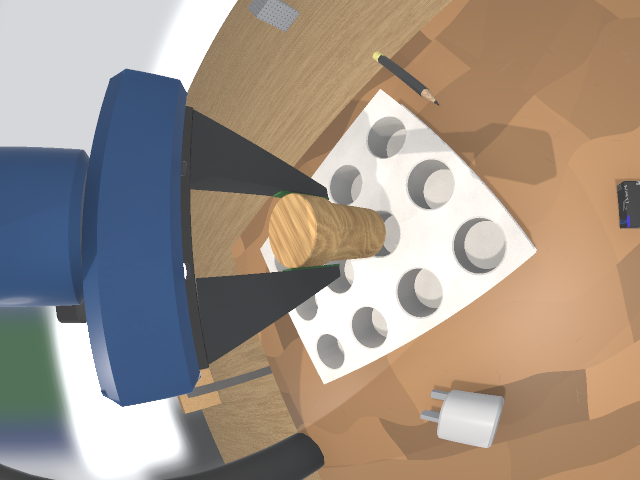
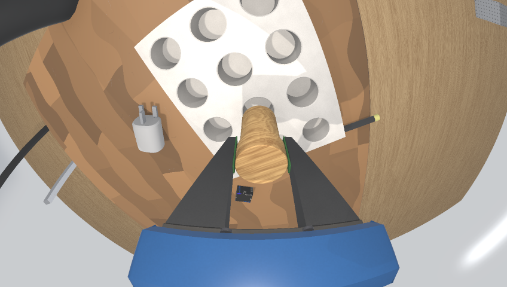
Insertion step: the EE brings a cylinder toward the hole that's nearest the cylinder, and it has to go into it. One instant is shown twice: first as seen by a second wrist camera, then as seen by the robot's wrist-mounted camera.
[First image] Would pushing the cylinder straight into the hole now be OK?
Yes. It's lined up and straight, so push it straight in.
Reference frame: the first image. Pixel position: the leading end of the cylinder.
(364,233)
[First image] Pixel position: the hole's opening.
(379,233)
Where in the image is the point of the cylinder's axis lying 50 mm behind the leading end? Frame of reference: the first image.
(306,231)
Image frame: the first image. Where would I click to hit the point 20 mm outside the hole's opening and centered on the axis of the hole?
(362,233)
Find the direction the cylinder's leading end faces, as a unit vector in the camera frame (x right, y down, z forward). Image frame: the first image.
[0.70, 0.00, 0.71]
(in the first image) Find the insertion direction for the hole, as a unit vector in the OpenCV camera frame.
[0.70, 0.00, 0.71]
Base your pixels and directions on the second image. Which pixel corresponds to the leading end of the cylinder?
(258,120)
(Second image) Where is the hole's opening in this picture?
(258,112)
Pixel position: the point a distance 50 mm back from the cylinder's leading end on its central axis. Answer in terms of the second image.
(261,156)
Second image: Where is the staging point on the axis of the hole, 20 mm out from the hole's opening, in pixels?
(258,122)
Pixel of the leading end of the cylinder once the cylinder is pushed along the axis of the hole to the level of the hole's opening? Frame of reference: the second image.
(258,112)
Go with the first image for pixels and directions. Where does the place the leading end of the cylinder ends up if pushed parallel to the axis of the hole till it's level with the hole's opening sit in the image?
(379,233)
